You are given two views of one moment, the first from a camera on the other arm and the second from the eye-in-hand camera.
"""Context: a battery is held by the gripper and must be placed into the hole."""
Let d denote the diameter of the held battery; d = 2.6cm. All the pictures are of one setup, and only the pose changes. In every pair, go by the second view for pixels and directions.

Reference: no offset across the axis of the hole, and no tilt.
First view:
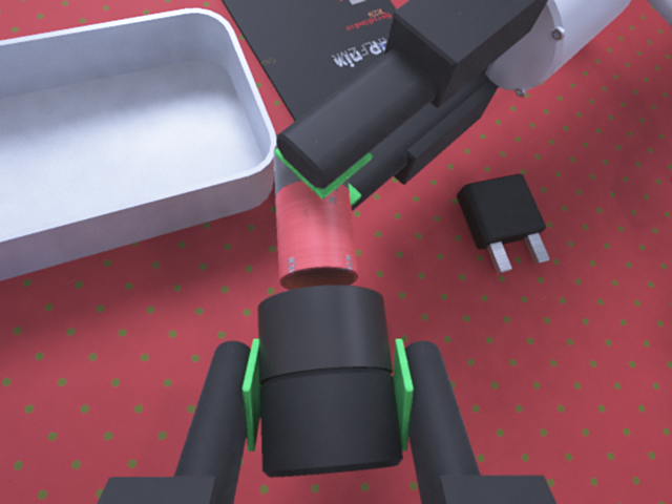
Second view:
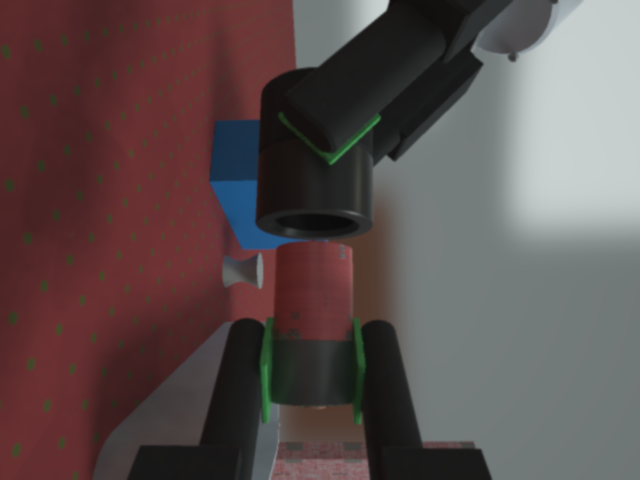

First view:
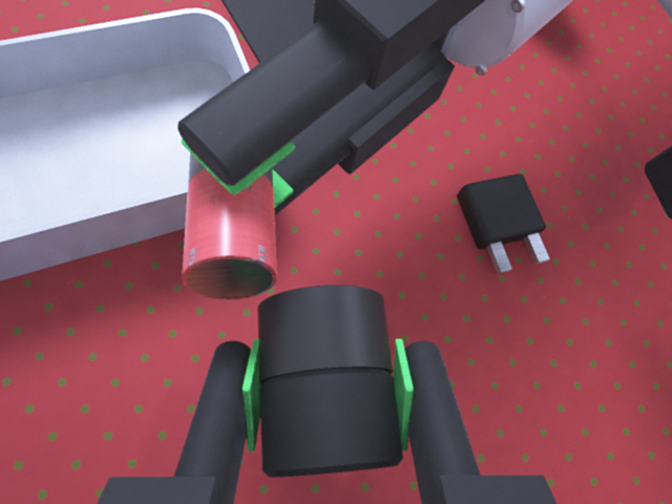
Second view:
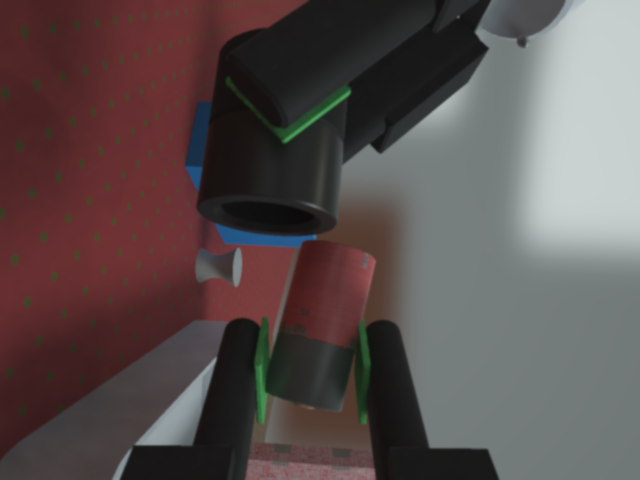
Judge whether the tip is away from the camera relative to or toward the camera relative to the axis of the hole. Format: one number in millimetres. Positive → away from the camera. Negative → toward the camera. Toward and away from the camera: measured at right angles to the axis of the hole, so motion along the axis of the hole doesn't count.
+26.0

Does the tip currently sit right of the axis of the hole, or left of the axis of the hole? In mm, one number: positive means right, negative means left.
+23.1
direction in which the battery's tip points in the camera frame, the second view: [0.24, -0.94, 0.24]
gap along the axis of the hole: 2.1 mm

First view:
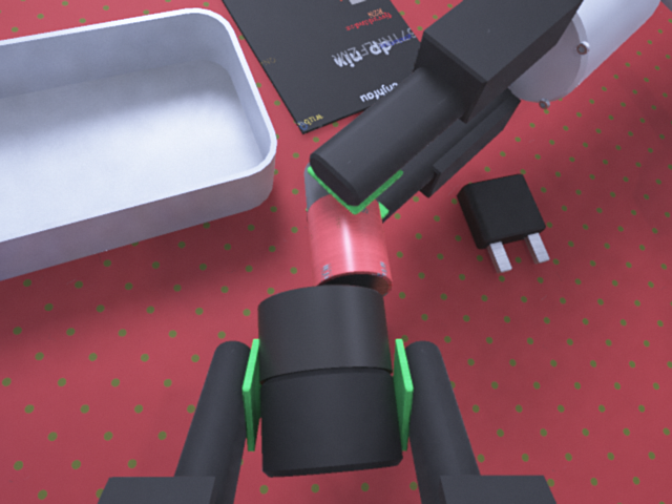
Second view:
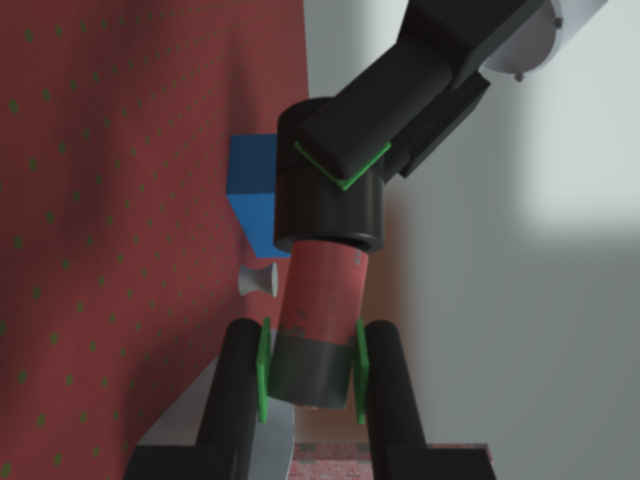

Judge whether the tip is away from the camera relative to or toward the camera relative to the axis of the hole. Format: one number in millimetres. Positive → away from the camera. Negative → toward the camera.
-10.9

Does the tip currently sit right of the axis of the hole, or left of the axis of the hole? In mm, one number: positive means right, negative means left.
+0.6

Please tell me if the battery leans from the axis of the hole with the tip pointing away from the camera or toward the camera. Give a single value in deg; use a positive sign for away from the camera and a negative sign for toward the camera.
+0.2
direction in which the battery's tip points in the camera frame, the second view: [0.17, -0.96, 0.23]
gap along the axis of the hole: 3.8 mm

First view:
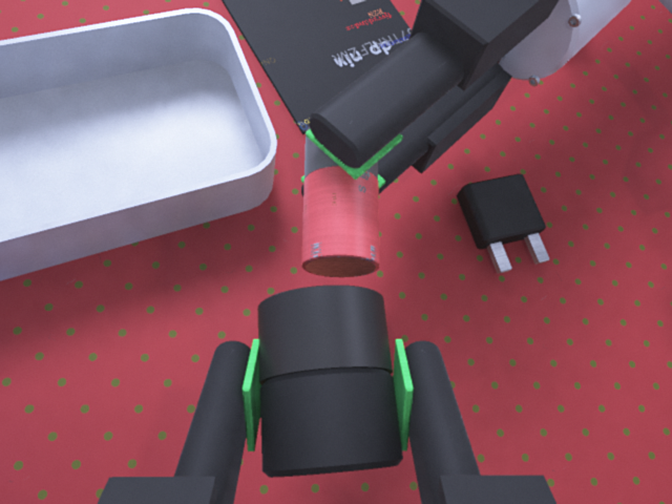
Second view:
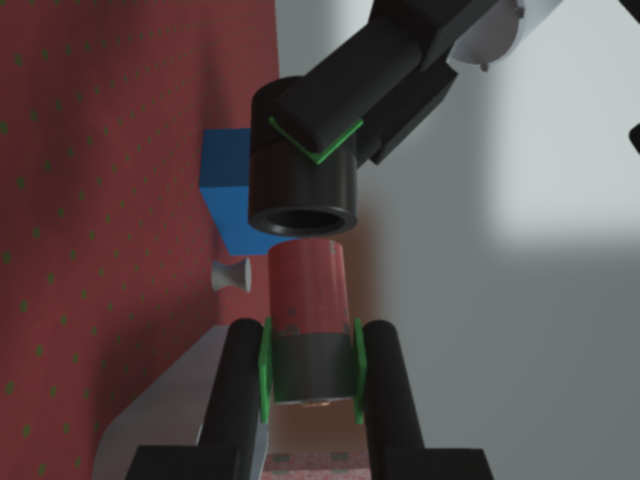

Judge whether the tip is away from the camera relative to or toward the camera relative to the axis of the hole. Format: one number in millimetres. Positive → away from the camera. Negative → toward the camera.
-7.4

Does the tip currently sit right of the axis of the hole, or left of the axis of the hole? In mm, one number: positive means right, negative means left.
+0.7

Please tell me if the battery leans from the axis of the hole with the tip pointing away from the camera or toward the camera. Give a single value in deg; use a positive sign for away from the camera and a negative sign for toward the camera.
+4.9
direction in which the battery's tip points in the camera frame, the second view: [-0.08, -0.94, 0.34]
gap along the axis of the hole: 12.0 mm
